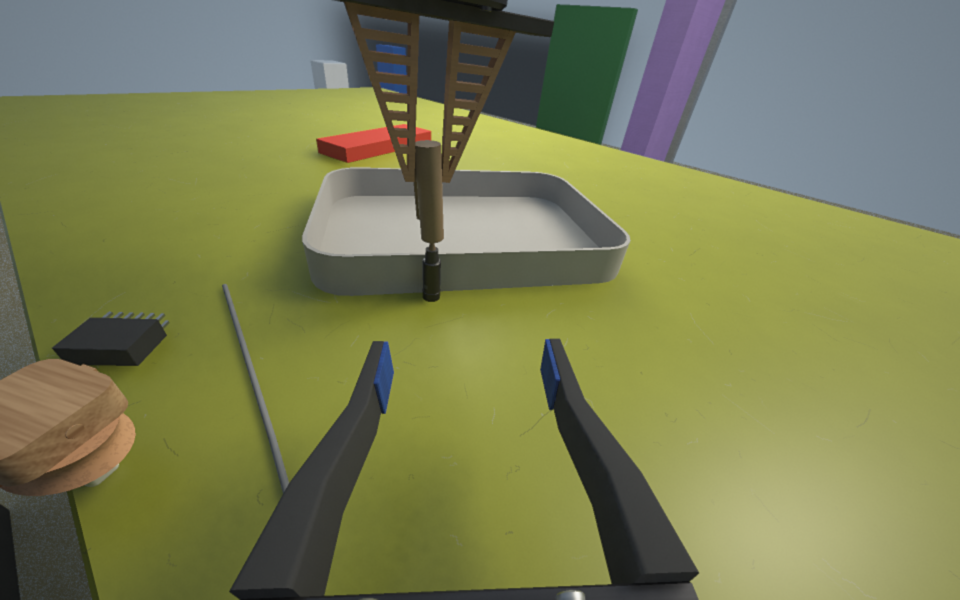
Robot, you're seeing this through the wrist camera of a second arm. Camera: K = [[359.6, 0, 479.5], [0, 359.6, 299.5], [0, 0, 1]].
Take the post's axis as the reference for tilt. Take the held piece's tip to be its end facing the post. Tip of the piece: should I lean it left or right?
Left.
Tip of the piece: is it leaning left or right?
Right.
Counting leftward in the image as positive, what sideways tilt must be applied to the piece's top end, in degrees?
-3°
